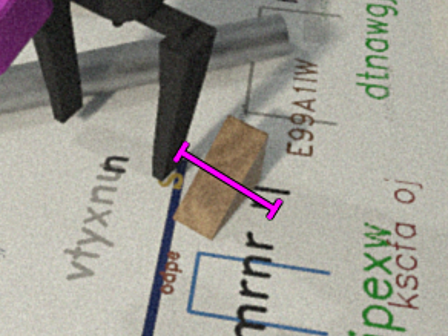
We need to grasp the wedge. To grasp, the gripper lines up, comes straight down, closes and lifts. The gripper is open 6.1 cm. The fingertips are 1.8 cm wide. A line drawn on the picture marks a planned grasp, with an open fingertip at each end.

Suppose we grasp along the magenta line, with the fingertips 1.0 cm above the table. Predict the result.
It's held firmly, and lifts cleanly.
